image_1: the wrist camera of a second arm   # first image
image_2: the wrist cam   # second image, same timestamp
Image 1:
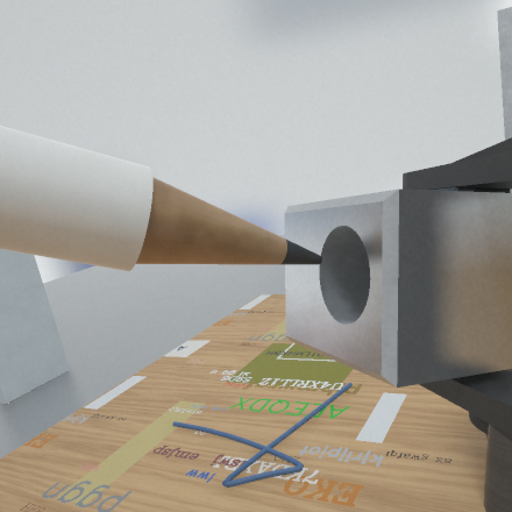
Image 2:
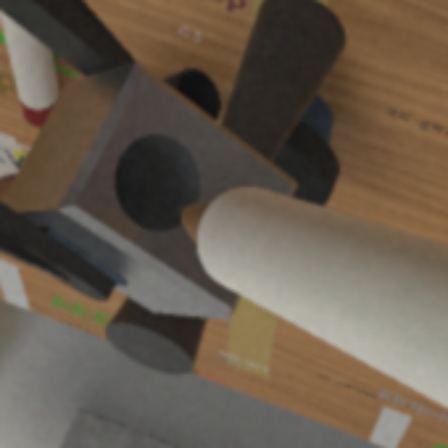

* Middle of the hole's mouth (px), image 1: [342, 275]
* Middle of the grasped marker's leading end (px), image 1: [319, 260]
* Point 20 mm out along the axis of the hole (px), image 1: [214, 281]
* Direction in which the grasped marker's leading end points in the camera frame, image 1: [0.86, 0.16, 0.48]
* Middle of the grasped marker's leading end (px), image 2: [179, 211]
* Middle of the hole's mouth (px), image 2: [158, 183]
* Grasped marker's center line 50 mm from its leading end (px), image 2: [311, 266]
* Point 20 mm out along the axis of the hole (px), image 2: [222, 176]
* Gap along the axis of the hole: 1.4 mm
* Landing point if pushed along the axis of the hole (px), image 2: [175, 211]
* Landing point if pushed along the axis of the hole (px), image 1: [327, 259]

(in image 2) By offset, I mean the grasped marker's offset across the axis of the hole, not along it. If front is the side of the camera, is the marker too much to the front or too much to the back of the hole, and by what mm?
Too much to the back, 2.5 mm.

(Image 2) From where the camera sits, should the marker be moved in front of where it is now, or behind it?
in front

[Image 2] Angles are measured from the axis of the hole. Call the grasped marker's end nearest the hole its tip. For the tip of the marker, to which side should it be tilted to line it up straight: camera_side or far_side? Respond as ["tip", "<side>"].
["tip", "camera_side"]

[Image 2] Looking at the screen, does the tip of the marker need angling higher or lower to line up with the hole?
Lower

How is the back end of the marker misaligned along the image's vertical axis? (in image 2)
Tilted down

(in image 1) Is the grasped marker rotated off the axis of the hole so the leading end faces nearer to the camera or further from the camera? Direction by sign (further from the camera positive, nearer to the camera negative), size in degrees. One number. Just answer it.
4.4

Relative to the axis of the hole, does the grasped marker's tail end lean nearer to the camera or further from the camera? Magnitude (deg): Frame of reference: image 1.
Nearer, 4.4°
